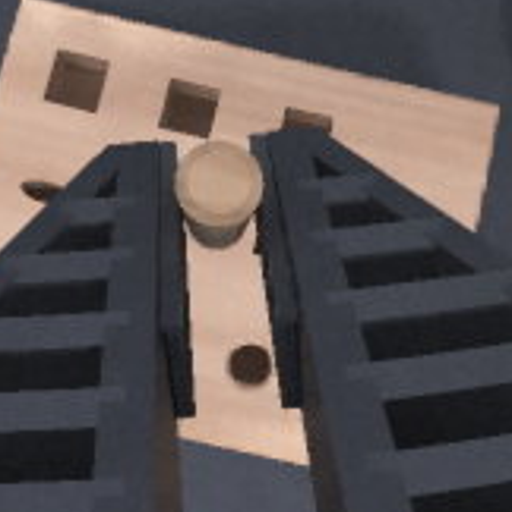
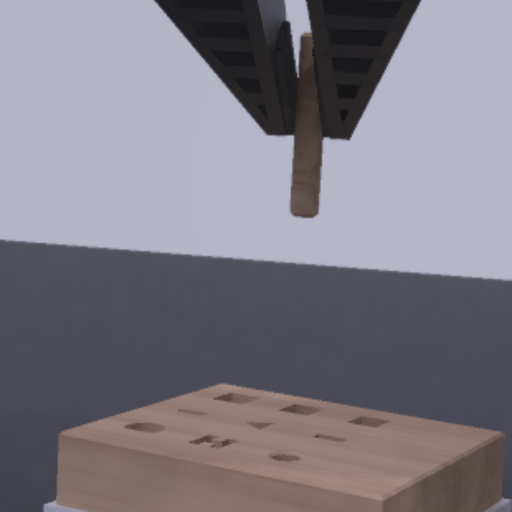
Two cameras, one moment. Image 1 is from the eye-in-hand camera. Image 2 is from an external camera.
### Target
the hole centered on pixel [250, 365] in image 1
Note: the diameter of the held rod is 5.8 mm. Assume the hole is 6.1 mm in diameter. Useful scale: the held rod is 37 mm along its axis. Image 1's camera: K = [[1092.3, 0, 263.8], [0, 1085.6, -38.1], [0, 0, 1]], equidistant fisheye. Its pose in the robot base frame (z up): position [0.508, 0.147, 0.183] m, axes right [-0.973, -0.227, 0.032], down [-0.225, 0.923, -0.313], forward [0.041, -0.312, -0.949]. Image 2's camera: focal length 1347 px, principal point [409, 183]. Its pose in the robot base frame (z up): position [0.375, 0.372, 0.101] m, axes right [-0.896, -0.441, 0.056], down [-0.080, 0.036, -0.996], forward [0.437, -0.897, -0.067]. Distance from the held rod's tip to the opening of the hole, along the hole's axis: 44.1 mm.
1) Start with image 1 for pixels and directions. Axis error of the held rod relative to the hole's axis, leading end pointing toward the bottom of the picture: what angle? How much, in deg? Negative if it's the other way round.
-1
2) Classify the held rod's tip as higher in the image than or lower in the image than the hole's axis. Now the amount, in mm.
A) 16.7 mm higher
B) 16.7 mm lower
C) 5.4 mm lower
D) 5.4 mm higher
A
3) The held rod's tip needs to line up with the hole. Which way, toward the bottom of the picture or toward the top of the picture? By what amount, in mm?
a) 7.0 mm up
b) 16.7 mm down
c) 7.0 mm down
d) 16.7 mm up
b
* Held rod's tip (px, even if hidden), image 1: [216, 221]
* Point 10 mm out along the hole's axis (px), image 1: [252, 369]
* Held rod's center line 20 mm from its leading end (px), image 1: [217, 204]
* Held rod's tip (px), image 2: [303, 216]
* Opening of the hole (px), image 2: [286, 456]
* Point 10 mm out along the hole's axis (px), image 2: [289, 404]
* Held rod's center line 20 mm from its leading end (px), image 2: [310, 117]
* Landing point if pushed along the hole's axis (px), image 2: [292, 433]
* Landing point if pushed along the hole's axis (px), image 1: [220, 246]
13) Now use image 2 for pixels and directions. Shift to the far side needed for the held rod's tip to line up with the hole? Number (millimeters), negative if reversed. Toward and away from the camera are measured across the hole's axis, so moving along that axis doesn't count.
-17.2
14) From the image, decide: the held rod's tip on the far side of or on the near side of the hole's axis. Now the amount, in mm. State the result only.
17.2 mm to the far side
